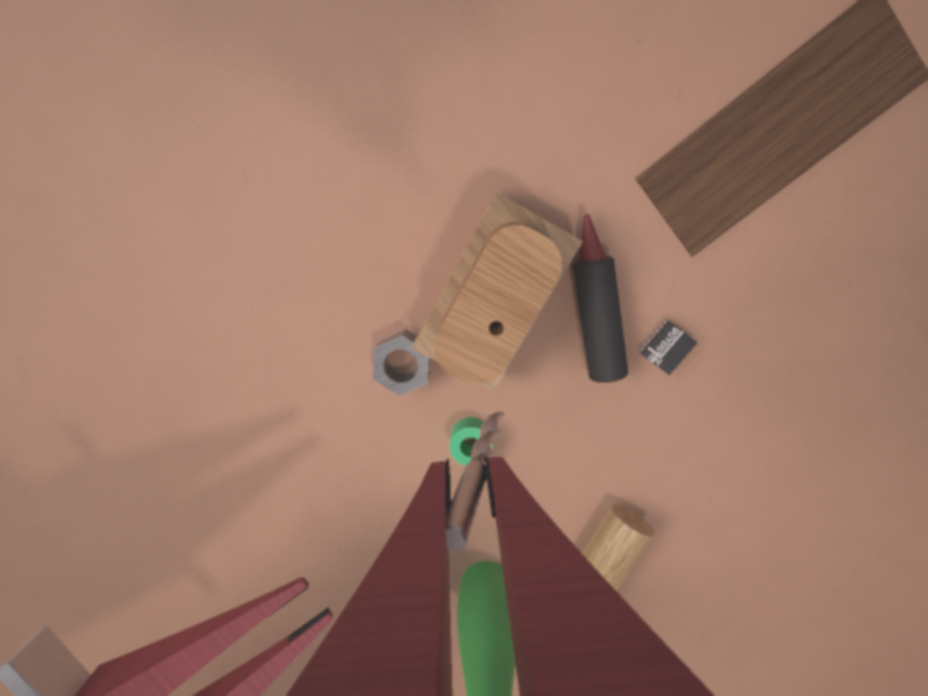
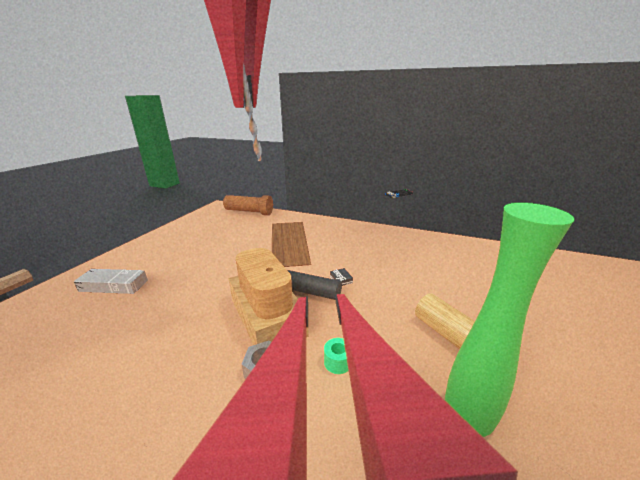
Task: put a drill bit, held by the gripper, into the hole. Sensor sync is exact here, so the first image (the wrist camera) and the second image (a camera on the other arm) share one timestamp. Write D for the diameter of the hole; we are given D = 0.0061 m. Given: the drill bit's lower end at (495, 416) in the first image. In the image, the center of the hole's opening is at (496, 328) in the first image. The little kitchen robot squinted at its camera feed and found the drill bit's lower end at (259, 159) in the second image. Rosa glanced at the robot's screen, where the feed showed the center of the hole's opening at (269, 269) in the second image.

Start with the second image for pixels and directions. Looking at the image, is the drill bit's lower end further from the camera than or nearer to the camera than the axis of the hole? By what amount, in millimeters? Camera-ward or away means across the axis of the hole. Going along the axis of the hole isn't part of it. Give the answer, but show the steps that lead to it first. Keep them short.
The second image: leading end at (259, 159), hole at (269, 269)
The first image: leading end at (495, 416), hole at (496, 328)
Let g be the gap along the axis, d the offset away from the second image's camera, and s the offset to the right in the second image
s ≈ 0.8 mm
In the second image it looks 69.5 mm out along the axis: 0.85 g + 0.53 d = 69.5
In the first image it looks -3.0 mm across the axis (right is positive): 0.81 d + 0.58 s = -3.0
Solving: g = 84.4 mm, d = -4.3 mm
So: nearer, 4.3 mm
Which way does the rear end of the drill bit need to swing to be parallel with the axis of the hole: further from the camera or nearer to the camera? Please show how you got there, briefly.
If it were straight, the drill bit would be seen about 79° from end-on
It's seen about 73° from end-on
Its rear end leans 79 - 73 = 6° nearer to the camera, so its leading end points further from the camera
So: further
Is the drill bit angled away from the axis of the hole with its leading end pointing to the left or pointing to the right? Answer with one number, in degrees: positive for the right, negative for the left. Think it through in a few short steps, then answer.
Leading end at (259, 159)
30 mm back along its center line: (249, 109)
If it were straight, that would be at (254, 108)
The difference has a component of 5.8 px to the left
At about 1.75 px/mm, that's 5.8 / 1.75 = 3.3 mm
Its rear end leans asin(3.3 / 30) = 6° that way, so its leading end points to the right
So: 6
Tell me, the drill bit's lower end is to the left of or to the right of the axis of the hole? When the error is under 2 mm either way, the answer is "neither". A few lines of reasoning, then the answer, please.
Leading end at (259, 159), hole at (269, 269)
Gap along the axis ≈ 84.5 mm
Pushed straight in, it lands at (271, 272)
Its miss has a component of 1.1 px to the right
Scale that way ≈ 1.32 px/mm
Offset = 1.1 / 1.32 = 0.8 mm
So: neither
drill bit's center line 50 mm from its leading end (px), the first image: (459, 517)
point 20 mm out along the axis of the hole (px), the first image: (498, 340)
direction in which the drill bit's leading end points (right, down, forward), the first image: [0.18, -0.24, 0.95]
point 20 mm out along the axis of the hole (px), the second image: (267, 246)
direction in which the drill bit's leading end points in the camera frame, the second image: [0.10, 0.83, 0.56]
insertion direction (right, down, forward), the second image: [0.01, 0.89, 0.45]
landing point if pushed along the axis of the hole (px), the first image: (489, 337)
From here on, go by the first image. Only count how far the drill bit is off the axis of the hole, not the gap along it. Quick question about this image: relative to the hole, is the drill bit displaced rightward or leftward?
It's displaced leftward.
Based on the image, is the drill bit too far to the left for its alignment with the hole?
Yes
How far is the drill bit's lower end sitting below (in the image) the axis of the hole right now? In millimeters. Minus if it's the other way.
3.6
